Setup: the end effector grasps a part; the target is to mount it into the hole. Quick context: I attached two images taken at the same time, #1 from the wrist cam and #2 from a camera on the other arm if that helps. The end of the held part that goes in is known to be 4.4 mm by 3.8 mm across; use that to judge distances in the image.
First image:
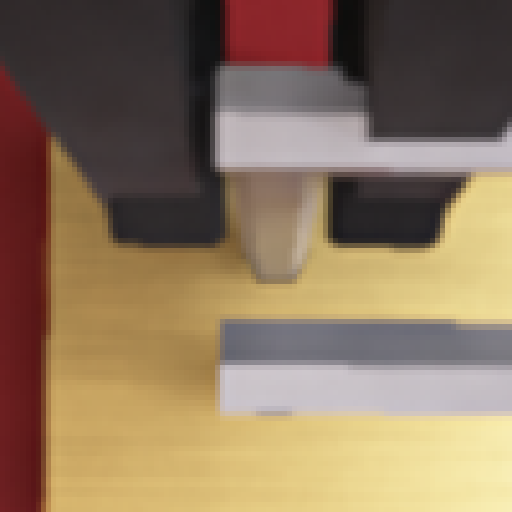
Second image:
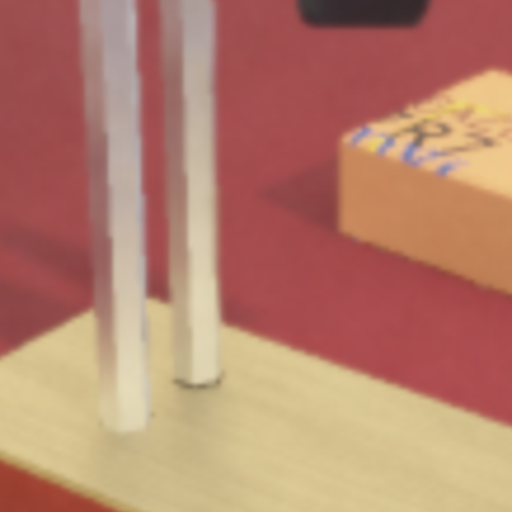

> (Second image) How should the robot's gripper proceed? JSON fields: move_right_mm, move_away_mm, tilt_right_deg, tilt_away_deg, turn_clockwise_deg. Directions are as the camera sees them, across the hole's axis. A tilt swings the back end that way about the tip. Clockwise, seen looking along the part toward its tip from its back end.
{"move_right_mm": 0.0, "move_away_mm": 0.0, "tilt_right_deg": 0, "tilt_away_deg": 0, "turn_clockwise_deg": 0}
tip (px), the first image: (275, 253)
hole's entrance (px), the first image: (275, 253)
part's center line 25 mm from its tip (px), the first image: (276, 224)
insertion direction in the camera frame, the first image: [-0.01, 0.00, 1.00]
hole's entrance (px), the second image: (197, 376)
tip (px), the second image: (197, 375)
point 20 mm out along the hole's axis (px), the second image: (191, 161)
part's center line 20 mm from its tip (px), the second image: (191, 159)
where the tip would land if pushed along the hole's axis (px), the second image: (197, 376)
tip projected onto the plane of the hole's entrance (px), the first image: (275, 253)
